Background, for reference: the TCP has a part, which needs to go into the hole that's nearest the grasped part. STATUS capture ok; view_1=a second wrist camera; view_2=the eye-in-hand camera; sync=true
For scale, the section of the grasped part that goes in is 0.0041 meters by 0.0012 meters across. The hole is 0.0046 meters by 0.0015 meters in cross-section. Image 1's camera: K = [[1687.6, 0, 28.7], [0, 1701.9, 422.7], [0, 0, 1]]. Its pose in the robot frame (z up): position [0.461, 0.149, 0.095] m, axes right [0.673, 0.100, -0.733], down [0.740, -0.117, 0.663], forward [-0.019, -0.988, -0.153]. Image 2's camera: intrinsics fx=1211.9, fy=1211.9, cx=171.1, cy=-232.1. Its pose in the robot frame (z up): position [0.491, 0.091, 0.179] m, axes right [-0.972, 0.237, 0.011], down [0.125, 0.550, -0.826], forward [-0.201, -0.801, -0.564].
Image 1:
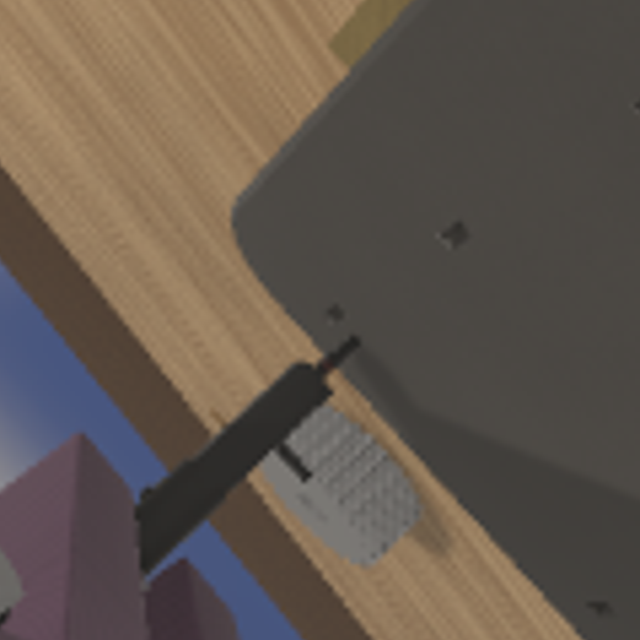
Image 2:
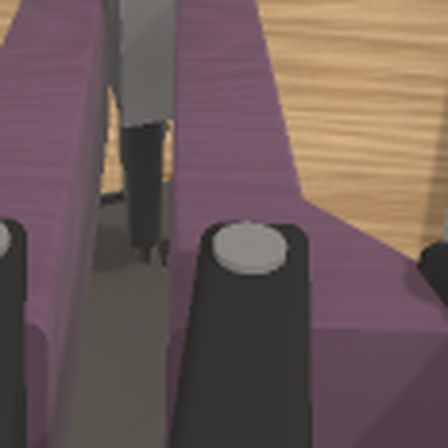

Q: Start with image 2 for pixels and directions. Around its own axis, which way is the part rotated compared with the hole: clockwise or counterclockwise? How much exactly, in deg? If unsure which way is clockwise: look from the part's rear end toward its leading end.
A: Can't tell exactly from this view: somewhere between 15° clockwise and 16° counterclockwise. I'd look again from closer, or from another side.
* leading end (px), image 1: (352, 341)
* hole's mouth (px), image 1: (335, 315)
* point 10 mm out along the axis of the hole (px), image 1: (255, 389)
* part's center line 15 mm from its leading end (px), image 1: (233, 453)
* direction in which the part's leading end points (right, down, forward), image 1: [0.73, -0.66, 0.16]
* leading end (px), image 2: (142, 251)
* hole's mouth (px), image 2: (165, 253)
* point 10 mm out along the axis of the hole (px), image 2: (166, 203)
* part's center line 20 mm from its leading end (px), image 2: (141, 146)
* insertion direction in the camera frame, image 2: [-0.01, 0.83, 0.56]
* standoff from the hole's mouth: 0 mm
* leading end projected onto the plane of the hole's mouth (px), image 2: (142, 252)
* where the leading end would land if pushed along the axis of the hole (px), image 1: (353, 340)
